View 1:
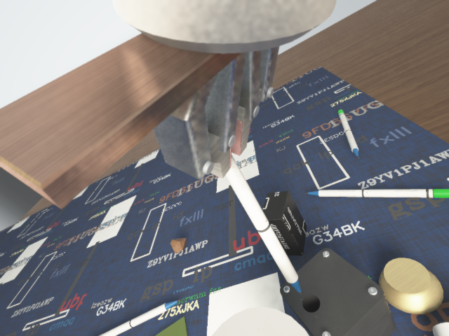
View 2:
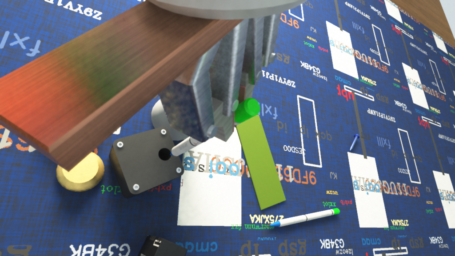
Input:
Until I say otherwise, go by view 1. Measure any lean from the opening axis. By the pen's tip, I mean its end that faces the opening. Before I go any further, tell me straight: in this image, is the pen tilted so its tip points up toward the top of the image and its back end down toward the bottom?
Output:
No
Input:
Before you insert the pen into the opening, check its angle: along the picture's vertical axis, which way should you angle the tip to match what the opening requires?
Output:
Up
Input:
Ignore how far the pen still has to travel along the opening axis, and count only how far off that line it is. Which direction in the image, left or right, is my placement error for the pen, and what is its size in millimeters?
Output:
Left, 2.9 mm
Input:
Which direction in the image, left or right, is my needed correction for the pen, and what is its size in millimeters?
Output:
Right, 2.9 mm
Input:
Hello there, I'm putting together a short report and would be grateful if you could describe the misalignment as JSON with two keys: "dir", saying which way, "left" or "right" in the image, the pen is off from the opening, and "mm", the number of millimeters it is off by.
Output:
{"dir": "left", "mm": 2.9}
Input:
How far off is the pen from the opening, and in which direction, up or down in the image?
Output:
2.1 mm up
